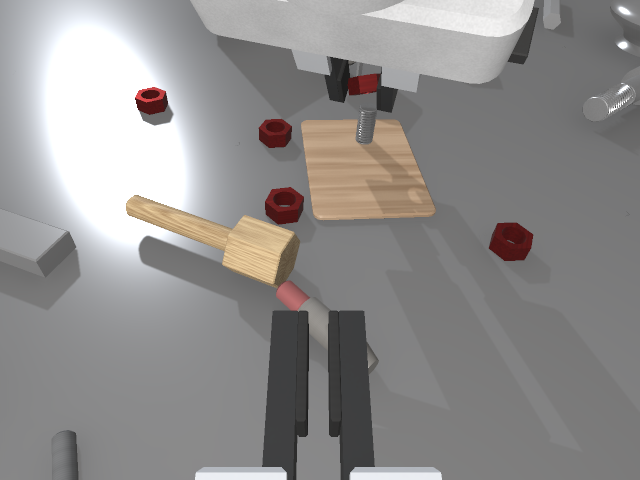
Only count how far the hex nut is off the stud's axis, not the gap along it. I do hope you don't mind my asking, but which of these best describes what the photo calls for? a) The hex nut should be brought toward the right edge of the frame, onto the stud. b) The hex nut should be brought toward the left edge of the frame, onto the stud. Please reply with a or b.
a
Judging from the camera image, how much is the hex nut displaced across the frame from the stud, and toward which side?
2.2 mm toward the left
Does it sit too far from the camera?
No.
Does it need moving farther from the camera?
Yes.
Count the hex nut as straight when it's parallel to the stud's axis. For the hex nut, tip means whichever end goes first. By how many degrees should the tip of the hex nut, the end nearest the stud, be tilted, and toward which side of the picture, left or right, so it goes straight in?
15° to the left
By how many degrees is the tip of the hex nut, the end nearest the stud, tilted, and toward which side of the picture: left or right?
15° to the right
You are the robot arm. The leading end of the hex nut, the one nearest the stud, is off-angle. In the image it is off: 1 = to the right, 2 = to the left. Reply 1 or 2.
1
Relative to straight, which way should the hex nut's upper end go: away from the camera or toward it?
Its upper end should go toward the camera.
